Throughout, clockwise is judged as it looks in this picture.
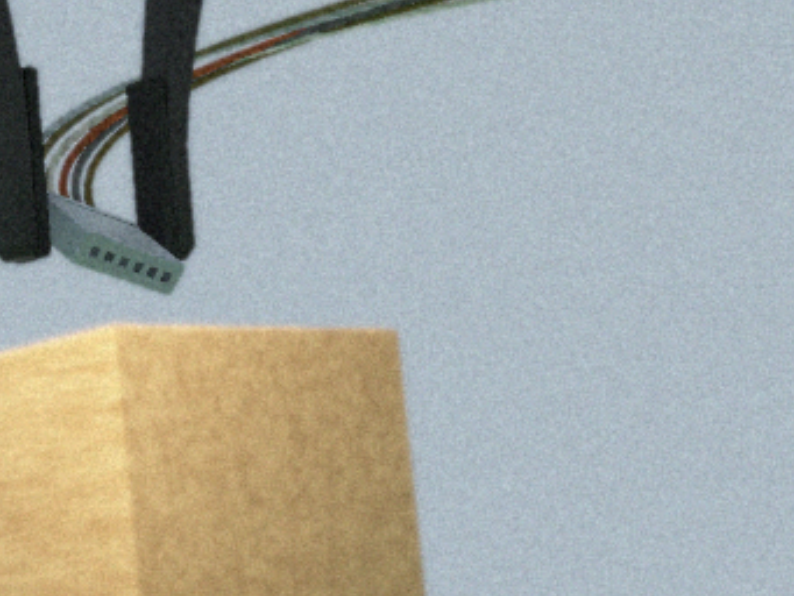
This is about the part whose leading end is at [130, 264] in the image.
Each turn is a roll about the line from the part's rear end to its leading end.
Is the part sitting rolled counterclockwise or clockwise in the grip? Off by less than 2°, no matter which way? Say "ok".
clockwise

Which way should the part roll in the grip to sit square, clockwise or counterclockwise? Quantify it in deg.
15° counterclockwise
